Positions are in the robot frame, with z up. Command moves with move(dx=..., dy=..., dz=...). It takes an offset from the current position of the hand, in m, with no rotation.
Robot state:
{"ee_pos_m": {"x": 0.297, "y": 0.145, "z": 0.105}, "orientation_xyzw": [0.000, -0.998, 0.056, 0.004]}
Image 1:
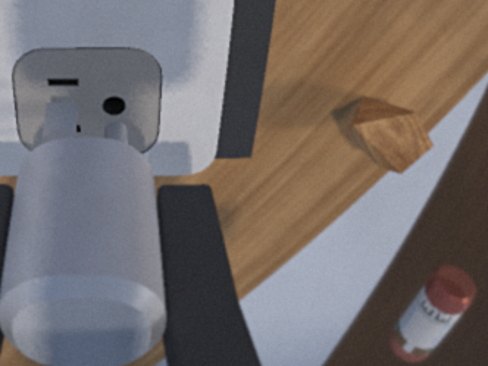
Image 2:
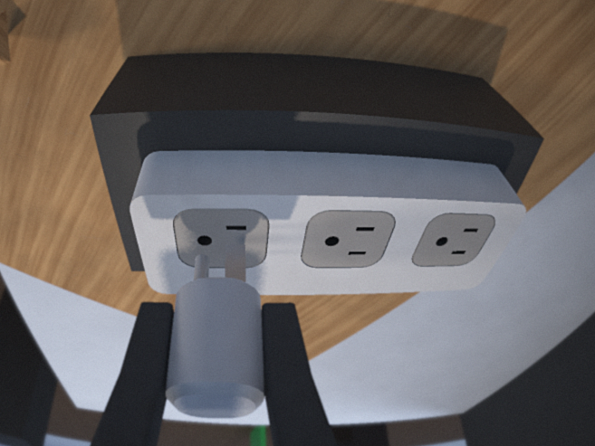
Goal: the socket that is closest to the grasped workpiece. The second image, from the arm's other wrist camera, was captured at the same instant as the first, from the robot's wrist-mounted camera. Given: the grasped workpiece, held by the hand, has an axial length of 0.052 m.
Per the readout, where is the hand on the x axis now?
0.297 m

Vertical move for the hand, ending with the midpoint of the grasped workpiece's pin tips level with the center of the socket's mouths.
move(dx=0.000, dy=0.000, dz=-0.008)

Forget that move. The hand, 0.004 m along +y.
move(dx=0.000, dy=0.004, dz=0.000)
